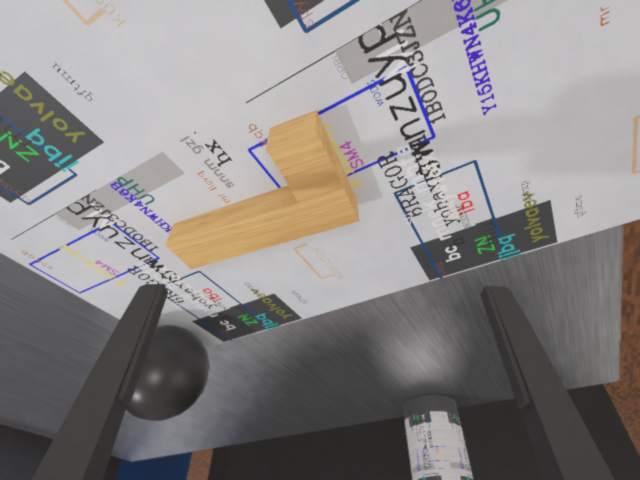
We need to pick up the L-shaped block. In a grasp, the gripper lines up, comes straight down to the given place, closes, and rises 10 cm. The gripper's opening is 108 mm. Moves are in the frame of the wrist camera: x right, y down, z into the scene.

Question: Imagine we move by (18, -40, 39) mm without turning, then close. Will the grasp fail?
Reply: No.
